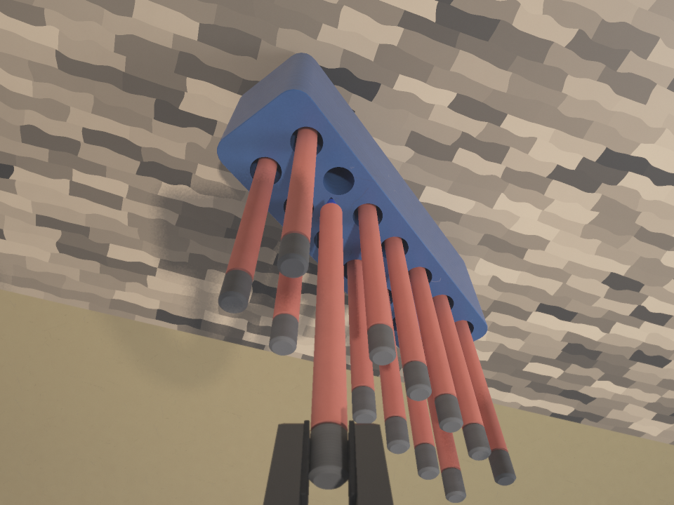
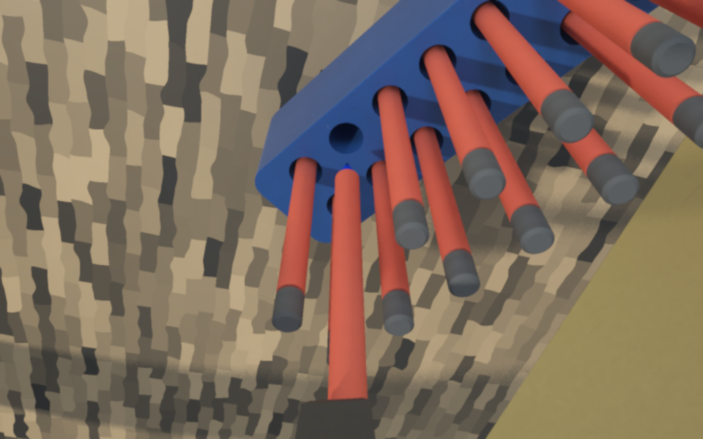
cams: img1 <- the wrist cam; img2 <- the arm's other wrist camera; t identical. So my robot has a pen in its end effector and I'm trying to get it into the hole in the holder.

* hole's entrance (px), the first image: [338, 181]
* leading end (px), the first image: [331, 198]
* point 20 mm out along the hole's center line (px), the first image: [339, 205]
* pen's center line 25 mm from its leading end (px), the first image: [330, 233]
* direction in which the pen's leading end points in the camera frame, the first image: [-0.01, -0.57, 0.82]
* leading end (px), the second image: [347, 163]
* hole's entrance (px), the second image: [346, 138]
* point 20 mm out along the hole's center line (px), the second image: [346, 164]
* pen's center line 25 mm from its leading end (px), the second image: [347, 202]
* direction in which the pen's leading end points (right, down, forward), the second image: [-0.01, -0.57, 0.82]
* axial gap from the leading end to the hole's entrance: 14.0 mm
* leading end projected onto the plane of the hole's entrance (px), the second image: [347, 145]
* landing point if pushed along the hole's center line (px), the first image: [331, 181]

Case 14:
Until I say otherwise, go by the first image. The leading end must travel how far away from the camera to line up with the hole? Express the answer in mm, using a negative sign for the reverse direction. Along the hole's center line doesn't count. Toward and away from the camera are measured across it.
-0.1

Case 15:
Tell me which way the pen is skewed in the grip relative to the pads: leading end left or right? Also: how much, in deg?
0.0°

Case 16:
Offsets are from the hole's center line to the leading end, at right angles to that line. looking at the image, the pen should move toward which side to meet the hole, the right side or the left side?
the right side

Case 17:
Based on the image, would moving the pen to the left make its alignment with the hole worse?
Yes
